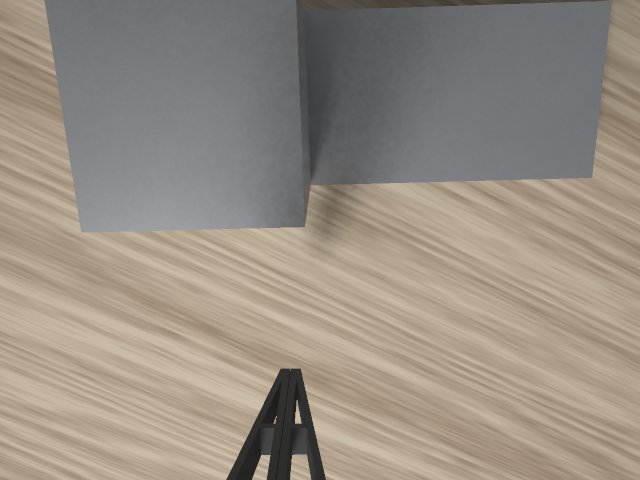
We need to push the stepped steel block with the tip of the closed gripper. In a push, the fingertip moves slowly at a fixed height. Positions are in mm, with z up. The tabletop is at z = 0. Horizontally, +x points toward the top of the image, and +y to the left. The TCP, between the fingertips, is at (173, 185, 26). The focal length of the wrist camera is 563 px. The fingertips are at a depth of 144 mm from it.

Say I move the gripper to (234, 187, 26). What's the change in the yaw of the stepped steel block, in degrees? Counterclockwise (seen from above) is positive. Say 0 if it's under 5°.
0
